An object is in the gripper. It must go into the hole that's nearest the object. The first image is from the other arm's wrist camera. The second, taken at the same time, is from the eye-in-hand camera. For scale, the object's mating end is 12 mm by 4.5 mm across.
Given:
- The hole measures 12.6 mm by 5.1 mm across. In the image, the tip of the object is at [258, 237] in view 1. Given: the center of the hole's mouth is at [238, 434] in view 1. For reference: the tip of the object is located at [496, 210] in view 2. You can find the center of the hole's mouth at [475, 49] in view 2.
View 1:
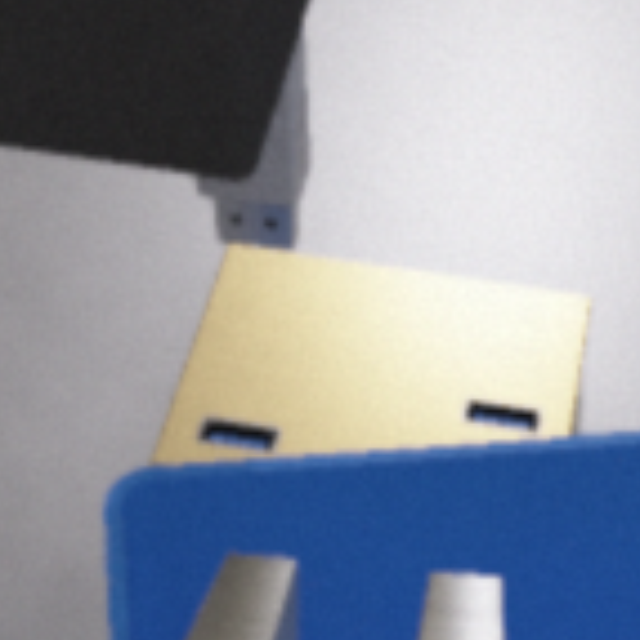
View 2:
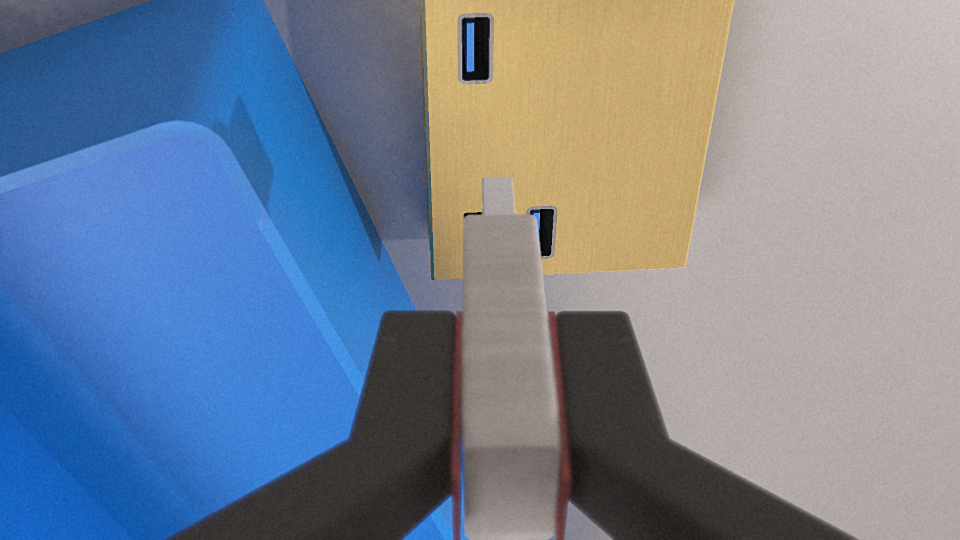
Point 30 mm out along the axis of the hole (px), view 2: [490, 133]
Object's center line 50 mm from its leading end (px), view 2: [509, 469]
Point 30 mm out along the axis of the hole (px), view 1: [236, 306]
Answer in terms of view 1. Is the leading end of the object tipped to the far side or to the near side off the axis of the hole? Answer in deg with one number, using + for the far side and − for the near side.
3.5
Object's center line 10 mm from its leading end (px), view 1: [255, 190]
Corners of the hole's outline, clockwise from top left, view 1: [206, 418], [278, 429], [272, 451], [198, 439]
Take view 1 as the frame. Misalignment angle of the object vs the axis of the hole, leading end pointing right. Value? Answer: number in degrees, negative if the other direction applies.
2.9
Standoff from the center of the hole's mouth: 46 mm
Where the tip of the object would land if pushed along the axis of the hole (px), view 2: [473, 68]
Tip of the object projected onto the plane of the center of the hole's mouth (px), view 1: [260, 440]
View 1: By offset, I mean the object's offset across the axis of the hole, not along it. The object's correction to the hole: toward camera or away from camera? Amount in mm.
Away from camera, 1 mm.
